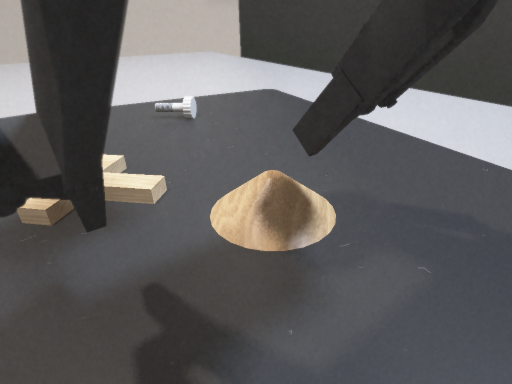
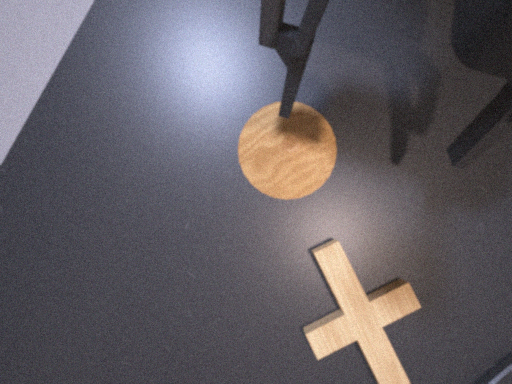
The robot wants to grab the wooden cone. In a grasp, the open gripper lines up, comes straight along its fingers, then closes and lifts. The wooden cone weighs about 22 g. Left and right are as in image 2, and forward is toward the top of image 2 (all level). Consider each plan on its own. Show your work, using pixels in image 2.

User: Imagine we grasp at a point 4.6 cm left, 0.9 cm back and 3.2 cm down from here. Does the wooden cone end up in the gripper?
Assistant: Open fingertips: [217, 138] and [349, 177]
Their height above the table: 1.1 cm
Way in: clear.
The fingers overlap it by 1.8 cm from their tips.
They meet a corner or a slope.
That's too steep for friction to hold.
Answer: No.

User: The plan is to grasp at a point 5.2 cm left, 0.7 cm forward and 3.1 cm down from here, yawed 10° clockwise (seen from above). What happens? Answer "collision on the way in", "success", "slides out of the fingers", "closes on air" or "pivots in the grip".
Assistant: Open fingertips: [212, 103] and [335, 165]
Their height above the table: 1.2 cm
Way in: clear.
The fingers overlap it by 1.1 cm from their tips.
They meet a corner or a slope.
That's too steep for friction to hold.
Answer: slides out of the fingers
